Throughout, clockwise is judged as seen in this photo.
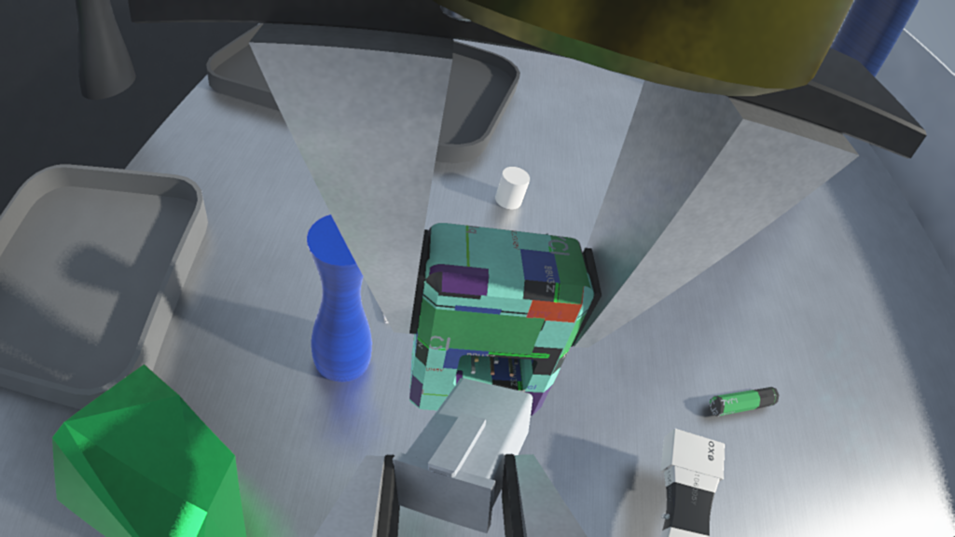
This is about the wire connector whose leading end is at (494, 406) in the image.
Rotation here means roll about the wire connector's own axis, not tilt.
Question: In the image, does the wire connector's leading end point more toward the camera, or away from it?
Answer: away
